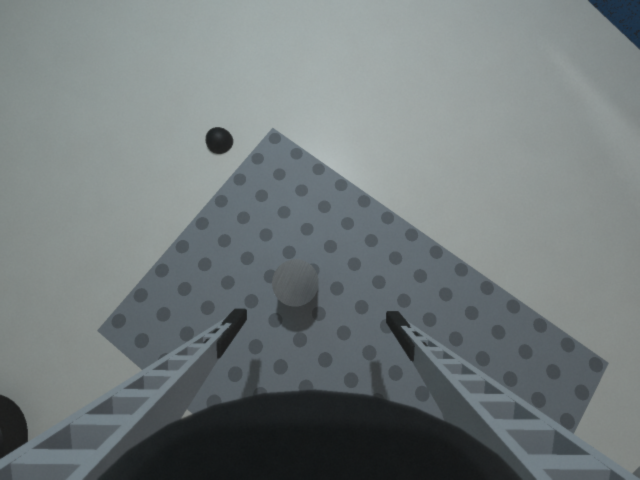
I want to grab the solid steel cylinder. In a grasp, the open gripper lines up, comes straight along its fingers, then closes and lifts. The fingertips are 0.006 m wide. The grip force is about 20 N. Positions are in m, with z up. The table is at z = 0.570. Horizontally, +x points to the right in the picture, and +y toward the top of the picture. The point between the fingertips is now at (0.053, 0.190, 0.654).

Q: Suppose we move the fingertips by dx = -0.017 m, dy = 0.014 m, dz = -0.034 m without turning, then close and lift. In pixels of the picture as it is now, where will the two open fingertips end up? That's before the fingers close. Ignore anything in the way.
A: (239, 290) and (353, 292)

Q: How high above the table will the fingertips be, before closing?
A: 0.050 m

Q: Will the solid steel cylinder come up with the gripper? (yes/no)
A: no
